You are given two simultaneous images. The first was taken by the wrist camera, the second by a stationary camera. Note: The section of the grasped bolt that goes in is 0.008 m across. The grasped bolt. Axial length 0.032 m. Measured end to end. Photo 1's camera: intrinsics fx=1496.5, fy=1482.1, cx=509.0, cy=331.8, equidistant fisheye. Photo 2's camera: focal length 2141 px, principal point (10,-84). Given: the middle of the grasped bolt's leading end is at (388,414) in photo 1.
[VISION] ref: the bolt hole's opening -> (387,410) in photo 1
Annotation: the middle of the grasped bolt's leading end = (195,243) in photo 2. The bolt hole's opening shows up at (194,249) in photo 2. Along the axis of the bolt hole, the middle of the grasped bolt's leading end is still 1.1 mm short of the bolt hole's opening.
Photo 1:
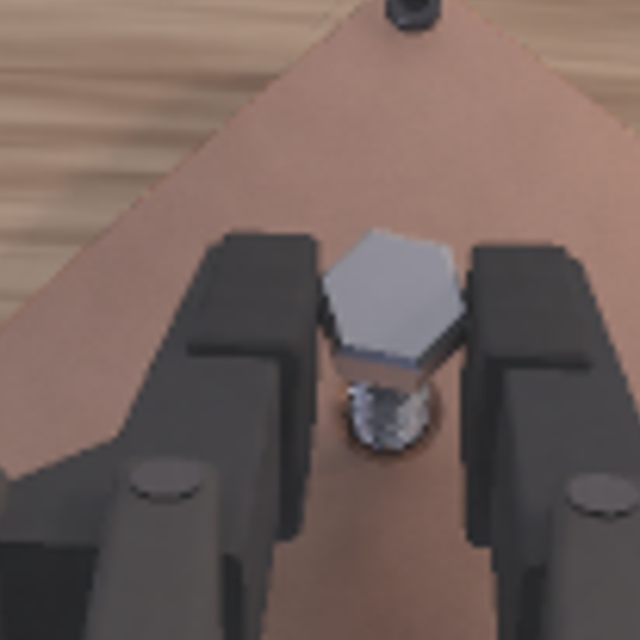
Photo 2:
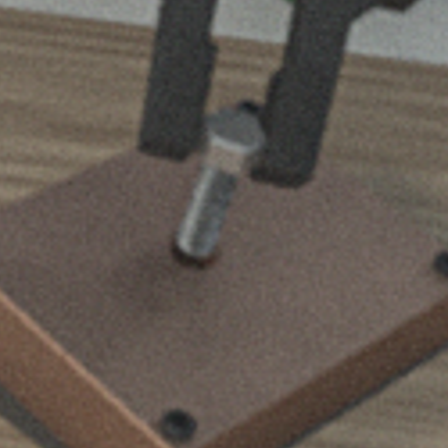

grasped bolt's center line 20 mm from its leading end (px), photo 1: (391,344)
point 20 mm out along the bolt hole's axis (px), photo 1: (389,340)
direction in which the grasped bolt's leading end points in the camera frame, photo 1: [-0.09, 0.38, 0.92]
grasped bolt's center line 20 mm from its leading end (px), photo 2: (220,170)
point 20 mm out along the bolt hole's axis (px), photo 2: (219,177)
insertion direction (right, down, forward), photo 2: [-0.21, 0.82, 0.53]
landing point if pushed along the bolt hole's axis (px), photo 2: (194,247)
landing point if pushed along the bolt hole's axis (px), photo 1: (388,417)

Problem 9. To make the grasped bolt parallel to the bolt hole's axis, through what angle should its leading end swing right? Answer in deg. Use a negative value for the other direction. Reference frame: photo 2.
0

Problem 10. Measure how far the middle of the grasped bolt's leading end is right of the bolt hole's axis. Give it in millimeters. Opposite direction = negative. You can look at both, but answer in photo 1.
0
